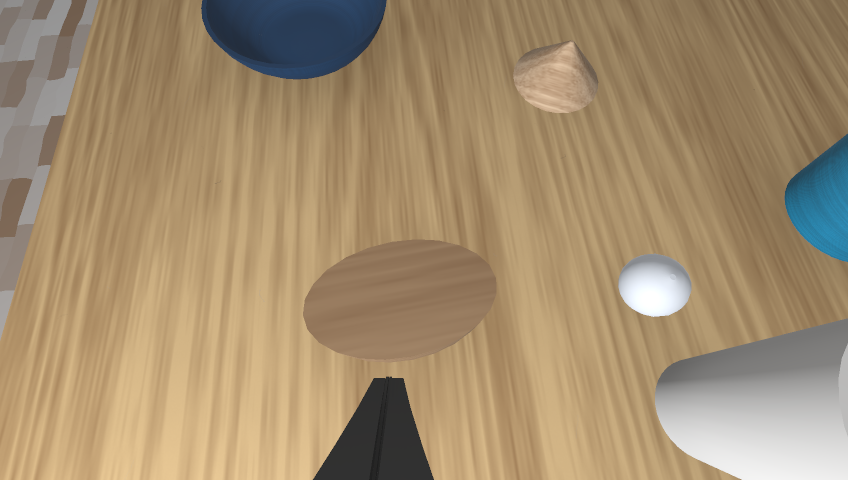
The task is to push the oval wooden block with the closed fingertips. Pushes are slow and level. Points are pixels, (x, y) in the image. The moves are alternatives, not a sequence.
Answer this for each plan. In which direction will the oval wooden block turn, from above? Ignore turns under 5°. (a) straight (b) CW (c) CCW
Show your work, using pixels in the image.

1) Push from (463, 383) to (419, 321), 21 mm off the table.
Center of mass: (402, 302)
Looking along the push, its line passes 1 mm right of the center of mass.
That leaves almost no lever to turn it.
Answer: a

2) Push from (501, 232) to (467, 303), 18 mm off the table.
Center of mass: (402, 302)
Looking along the push, its line passes 30 mm left of the center of mass.
Pushing on the left turns it clockwise.
Answer: b

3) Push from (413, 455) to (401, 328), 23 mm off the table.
Center of mass: (402, 302)
Looking along the push, its line passes 1 mm left of the center of mass.
That leaves almost no lever to turn it.
Answer: a

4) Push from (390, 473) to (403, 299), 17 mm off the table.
Center of mass: (402, 302)
The line of the push goes through the center of mass.
That leaves almost no lever to turn it.
Answer: a
